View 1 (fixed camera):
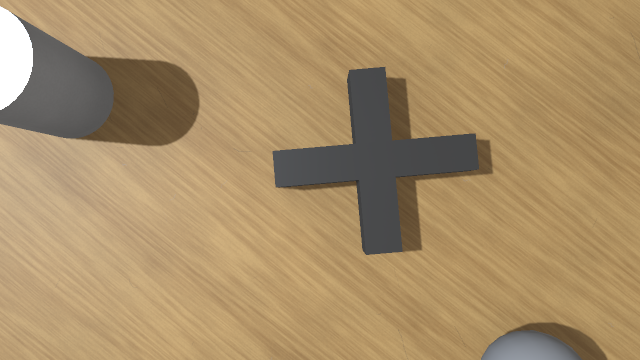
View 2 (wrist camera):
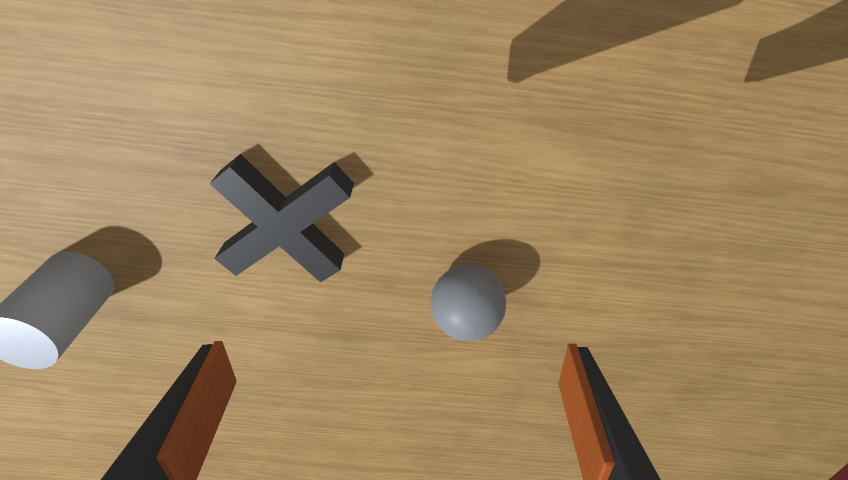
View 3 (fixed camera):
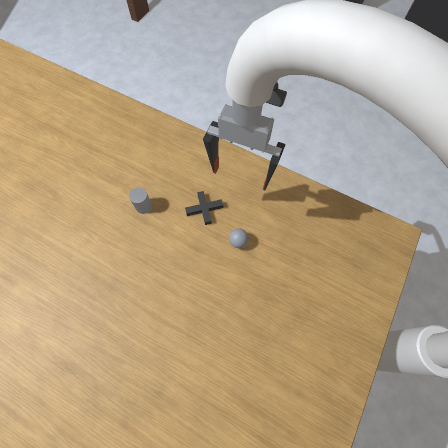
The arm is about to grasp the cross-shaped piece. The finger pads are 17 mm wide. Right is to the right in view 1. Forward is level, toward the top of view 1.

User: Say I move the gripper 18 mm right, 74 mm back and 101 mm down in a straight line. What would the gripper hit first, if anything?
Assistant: Nothing
